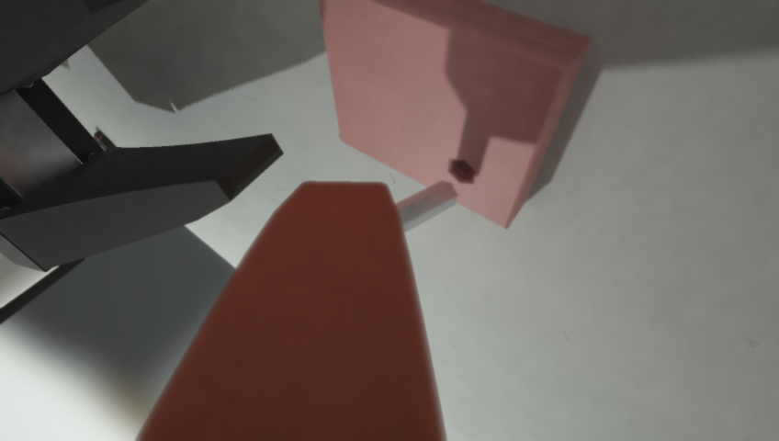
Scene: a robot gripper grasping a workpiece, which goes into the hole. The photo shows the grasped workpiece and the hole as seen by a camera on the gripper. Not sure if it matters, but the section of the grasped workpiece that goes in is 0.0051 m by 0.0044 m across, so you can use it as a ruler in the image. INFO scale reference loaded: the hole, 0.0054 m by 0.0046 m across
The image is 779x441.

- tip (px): (449, 192)
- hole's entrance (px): (461, 171)
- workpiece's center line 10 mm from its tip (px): (407, 214)
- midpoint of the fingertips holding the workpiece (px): (350, 221)
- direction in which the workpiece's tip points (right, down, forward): [0.79, -0.41, 0.46]
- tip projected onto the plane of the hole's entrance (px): (458, 180)
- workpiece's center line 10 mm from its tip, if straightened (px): (419, 229)
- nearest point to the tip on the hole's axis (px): (452, 183)
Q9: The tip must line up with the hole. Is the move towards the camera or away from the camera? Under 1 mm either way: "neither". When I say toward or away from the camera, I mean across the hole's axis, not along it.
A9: towards
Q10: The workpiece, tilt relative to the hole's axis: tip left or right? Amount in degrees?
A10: right, 19 deg
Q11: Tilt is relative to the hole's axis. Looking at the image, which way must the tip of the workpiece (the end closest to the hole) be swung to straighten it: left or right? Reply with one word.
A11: left
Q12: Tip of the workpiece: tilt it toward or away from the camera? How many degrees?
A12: Toward, 3°
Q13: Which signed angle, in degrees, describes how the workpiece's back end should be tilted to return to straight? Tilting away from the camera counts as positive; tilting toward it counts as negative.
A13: +3°
